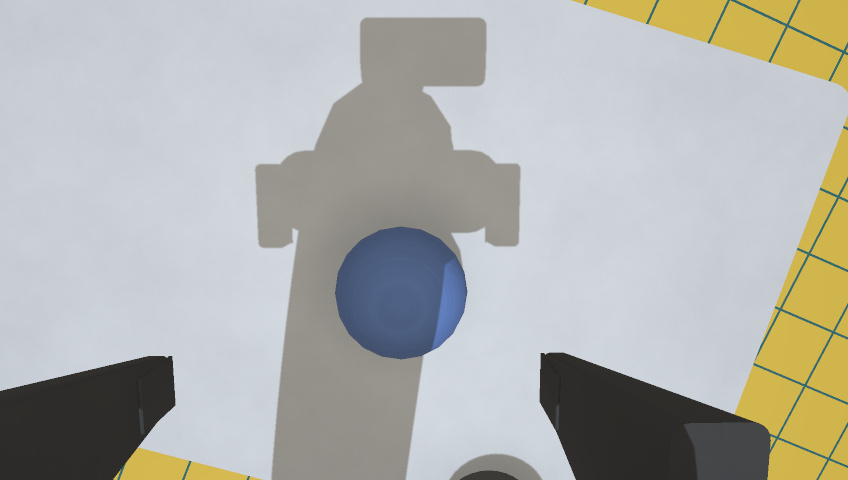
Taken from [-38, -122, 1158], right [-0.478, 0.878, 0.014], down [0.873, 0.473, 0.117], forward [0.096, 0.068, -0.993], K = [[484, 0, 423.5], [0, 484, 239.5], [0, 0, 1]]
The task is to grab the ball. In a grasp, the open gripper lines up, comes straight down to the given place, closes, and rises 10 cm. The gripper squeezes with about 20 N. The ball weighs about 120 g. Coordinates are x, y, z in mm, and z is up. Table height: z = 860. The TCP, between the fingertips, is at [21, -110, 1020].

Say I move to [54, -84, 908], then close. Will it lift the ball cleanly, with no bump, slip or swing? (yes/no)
no
